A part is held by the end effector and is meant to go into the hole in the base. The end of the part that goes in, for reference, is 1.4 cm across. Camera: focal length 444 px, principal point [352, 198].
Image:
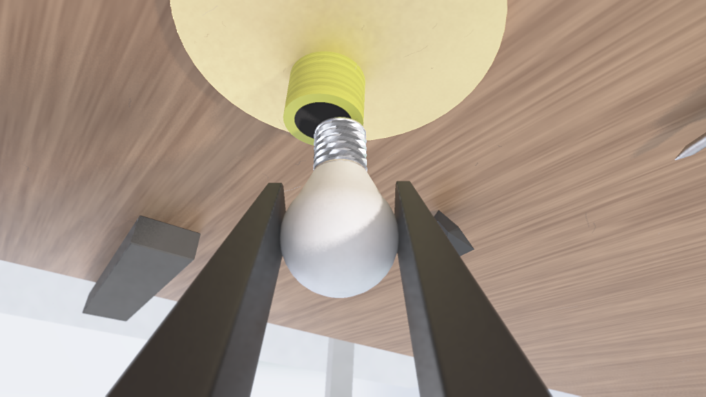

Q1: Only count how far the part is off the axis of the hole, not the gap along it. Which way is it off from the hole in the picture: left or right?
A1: Right
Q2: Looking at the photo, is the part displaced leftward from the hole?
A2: No
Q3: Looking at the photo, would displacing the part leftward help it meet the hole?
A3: Yes
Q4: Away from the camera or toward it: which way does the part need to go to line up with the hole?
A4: toward
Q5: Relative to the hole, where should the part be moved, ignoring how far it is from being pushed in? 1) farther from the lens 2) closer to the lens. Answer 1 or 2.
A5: 2
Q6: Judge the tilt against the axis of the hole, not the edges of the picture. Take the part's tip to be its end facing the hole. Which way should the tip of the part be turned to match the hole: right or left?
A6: Right
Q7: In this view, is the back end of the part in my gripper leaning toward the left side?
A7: No
